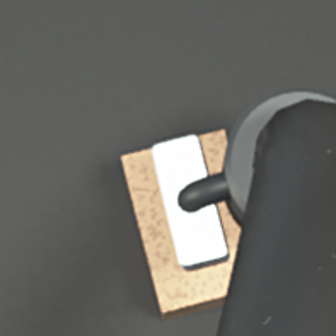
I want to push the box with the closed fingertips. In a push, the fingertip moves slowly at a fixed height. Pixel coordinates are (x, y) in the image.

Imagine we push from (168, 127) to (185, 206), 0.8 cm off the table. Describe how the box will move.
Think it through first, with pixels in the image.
In the image, it goes mostly down.
The center of mass is at (192, 229). Projected to the push's height, it's at (191, 236).
The push's line passes through the center of mass.
Pushing down, through the center of mass, slides it with almost no turn.
Answer: It slides along with almost no turn.
